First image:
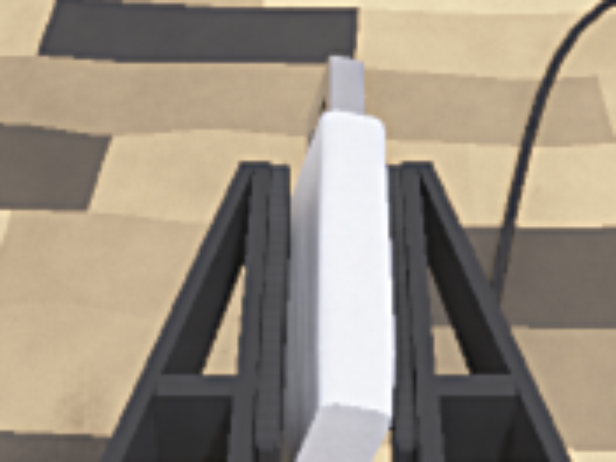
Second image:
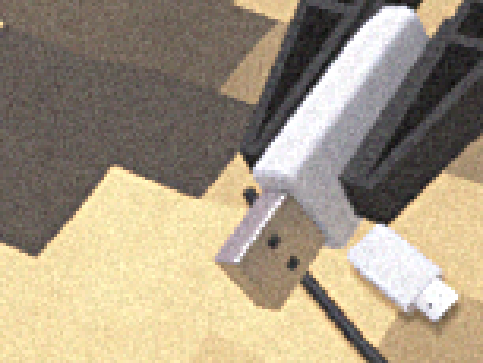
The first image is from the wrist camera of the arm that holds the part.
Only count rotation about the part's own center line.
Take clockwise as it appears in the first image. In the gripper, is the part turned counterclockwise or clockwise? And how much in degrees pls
16° clockwise

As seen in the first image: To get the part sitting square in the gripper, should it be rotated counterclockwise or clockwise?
Counterclockwise

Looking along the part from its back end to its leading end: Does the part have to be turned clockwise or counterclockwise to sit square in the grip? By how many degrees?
16° counterclockwise
